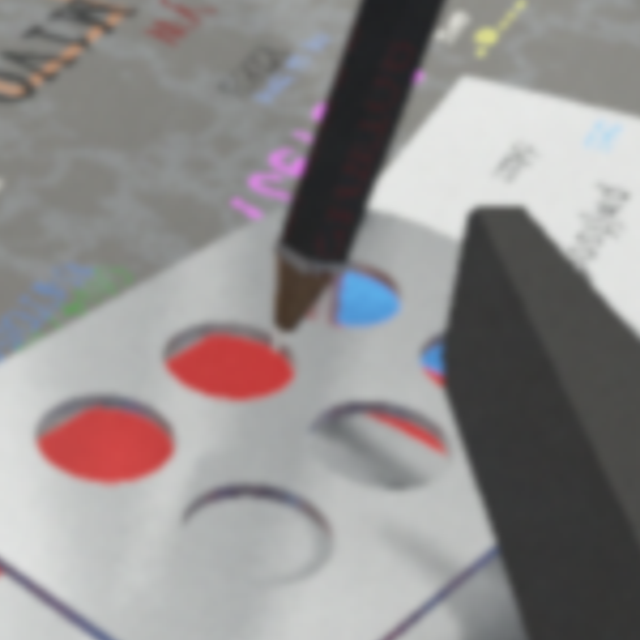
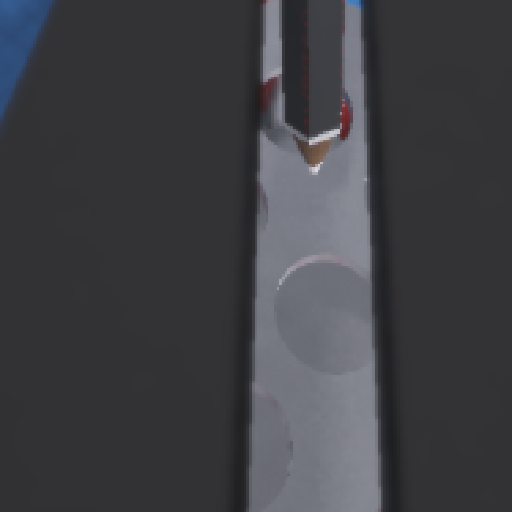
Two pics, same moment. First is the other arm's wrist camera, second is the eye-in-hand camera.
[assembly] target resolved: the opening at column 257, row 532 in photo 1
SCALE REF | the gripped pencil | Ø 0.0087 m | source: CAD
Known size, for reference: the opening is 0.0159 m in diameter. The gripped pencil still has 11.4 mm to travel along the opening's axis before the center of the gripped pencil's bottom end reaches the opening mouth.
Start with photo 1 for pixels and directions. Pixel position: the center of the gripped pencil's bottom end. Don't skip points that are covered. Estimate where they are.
(276, 348)

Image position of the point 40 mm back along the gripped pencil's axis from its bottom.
(392, 27)

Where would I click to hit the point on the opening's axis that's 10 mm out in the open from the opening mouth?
(266, 457)

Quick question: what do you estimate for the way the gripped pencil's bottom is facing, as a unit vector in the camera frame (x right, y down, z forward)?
[-0.19, 0.82, 0.54]

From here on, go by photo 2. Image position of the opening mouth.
(303, 108)

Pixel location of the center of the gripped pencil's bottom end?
(313, 171)

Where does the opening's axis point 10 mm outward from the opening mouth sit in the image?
(315, 70)

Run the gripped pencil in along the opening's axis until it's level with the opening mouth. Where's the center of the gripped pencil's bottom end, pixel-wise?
(299, 215)

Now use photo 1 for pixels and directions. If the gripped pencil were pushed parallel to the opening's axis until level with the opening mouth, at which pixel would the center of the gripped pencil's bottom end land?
(266, 431)

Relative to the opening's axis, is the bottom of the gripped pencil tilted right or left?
Left

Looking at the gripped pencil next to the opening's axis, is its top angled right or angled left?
Right

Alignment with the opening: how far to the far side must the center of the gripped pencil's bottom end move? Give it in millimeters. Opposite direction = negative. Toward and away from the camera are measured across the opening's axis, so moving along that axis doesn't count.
-17

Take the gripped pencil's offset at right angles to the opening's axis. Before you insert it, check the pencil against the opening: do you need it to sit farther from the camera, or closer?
Closer

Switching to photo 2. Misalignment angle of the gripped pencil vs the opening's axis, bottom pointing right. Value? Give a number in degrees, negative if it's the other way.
10

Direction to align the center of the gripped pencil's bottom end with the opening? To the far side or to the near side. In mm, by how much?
Far side, 17 mm
